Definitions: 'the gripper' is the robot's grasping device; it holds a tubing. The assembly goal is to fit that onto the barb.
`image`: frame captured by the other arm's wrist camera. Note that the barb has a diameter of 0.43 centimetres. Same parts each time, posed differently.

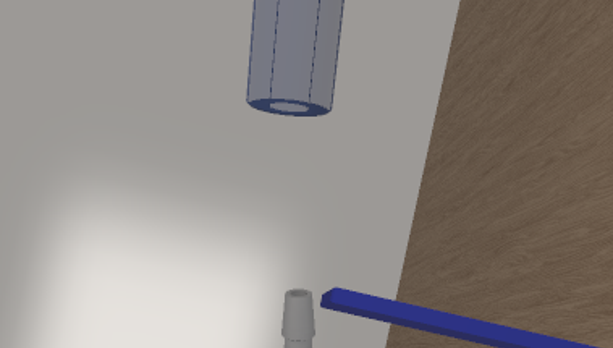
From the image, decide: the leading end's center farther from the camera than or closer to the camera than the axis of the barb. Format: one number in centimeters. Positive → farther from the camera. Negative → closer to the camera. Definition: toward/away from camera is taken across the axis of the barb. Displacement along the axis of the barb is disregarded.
0.28
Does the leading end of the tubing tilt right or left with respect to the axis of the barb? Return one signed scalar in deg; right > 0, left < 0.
-5
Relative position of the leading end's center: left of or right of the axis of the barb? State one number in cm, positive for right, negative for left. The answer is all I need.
-0.13
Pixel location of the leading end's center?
x=288, y=107
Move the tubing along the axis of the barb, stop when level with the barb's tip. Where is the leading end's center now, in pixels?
x=288, y=285

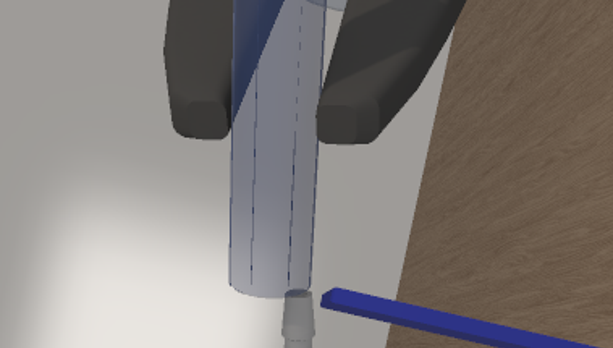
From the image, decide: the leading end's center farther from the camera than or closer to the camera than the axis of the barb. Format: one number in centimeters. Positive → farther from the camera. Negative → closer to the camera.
-0.08
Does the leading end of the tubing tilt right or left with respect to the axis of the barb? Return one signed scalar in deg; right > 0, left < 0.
-2
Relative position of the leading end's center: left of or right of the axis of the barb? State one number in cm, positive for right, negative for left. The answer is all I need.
-0.36
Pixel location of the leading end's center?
x=269, y=284
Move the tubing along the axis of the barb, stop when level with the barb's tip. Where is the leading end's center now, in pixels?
x=269, y=295

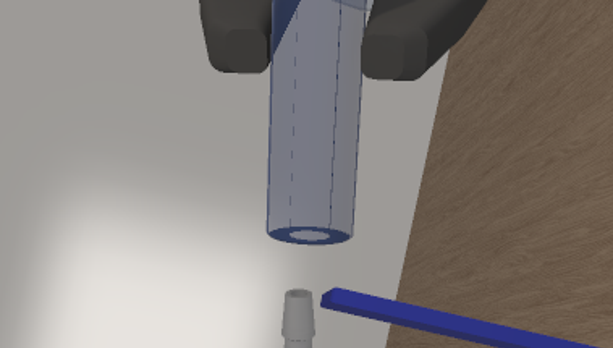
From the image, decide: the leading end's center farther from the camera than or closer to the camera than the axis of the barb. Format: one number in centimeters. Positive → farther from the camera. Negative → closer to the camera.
-0.46
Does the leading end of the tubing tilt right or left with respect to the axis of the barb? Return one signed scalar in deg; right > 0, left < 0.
-2
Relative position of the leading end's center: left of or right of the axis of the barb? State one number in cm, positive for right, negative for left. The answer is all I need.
0.13
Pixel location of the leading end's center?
x=309, y=235
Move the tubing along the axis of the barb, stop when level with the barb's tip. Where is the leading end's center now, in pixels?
x=308, y=306

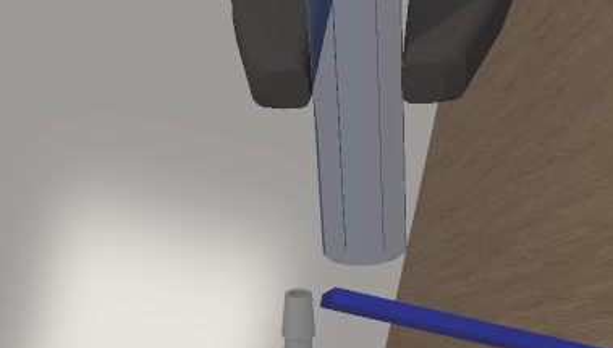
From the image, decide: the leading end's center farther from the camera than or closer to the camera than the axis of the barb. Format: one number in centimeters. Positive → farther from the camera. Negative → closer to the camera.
-0.05
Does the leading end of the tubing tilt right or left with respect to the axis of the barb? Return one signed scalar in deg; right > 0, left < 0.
4
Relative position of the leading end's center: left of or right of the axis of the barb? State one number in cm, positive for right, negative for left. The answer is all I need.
0.80
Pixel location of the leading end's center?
x=364, y=250
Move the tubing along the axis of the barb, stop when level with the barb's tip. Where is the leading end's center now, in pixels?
x=362, y=296

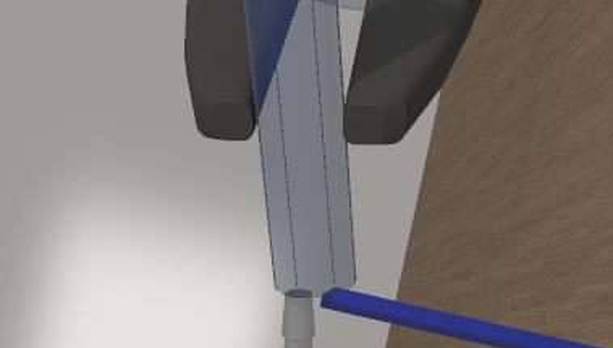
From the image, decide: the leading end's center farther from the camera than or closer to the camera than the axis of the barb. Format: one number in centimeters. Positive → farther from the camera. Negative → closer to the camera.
-0.06
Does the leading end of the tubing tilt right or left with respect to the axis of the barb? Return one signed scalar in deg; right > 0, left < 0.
5
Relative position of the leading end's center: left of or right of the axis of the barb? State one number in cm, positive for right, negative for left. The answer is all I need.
0.21
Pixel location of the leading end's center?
x=315, y=283
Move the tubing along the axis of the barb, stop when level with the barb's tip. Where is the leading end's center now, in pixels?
x=315, y=295

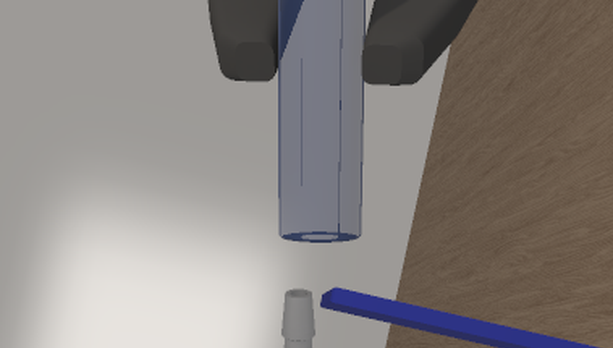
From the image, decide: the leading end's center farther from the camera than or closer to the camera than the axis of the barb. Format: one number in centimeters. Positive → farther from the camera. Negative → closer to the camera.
0.16
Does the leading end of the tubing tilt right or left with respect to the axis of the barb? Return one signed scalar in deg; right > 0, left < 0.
0
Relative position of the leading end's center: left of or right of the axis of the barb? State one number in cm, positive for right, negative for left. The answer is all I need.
0.26
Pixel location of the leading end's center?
x=320, y=236
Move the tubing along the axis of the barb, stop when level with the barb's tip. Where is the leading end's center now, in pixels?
x=319, y=289

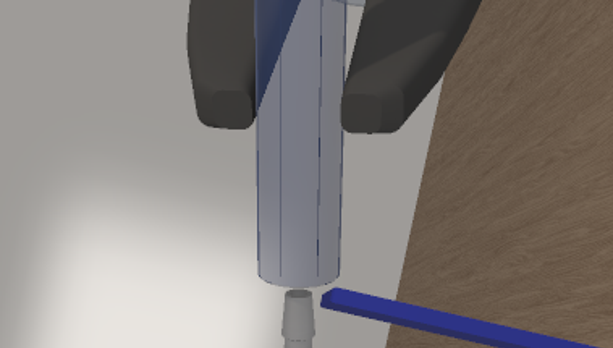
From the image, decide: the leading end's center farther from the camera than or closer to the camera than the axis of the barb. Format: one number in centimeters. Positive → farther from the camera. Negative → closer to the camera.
0.00
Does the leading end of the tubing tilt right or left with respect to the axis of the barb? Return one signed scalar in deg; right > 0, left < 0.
0
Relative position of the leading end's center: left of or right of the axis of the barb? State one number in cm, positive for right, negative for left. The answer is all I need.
0.00
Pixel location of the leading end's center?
x=298, y=275
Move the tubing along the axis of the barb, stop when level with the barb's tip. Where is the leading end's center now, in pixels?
x=298, y=293

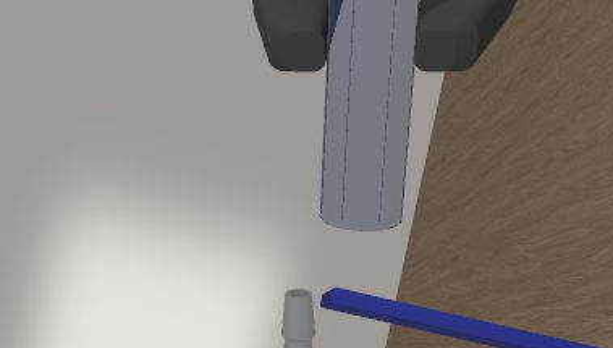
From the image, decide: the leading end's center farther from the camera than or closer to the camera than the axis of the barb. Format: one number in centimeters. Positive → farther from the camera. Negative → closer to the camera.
0.32
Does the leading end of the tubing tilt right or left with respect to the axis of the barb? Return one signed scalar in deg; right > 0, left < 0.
-2
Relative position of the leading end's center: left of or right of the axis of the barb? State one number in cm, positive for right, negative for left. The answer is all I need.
0.75
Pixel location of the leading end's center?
x=360, y=220
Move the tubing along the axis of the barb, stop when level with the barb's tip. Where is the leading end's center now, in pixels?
x=358, y=285
